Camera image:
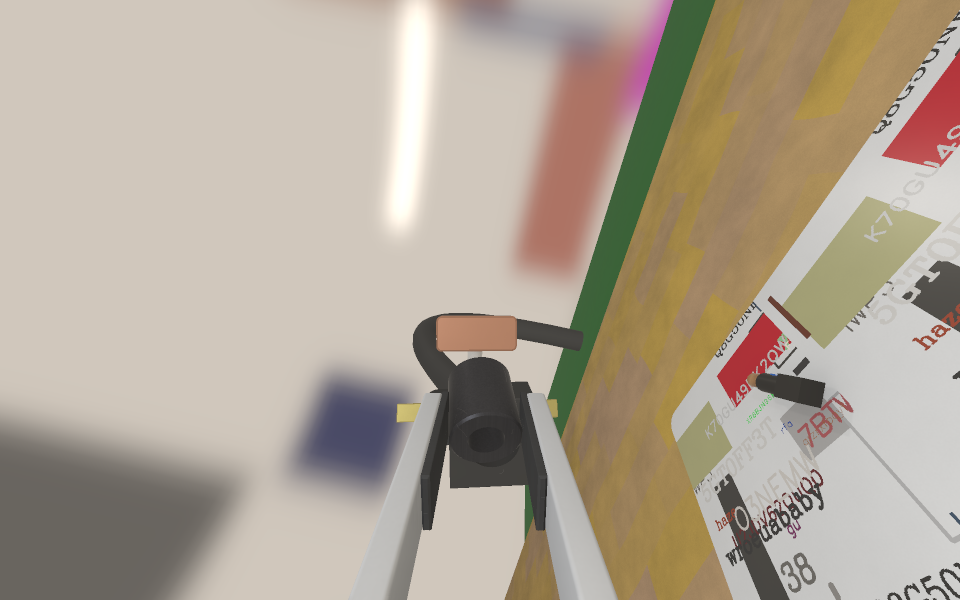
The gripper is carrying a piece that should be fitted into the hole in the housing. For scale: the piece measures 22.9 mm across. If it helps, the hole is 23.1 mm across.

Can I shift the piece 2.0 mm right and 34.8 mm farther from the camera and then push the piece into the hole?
No. Tilt the piece's rear end 18 degrees closer to the camera, pivoting on its leading end. Then make that move, and guide it straight in.
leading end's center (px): (479, 381)
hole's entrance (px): (493, 443)
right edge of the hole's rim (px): (519, 439)
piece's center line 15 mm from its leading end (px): (483, 412)
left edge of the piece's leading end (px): (448, 386)
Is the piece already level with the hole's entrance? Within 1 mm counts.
no
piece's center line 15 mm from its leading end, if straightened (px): (481, 401)
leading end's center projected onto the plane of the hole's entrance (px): (477, 368)
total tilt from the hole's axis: 18 degrees
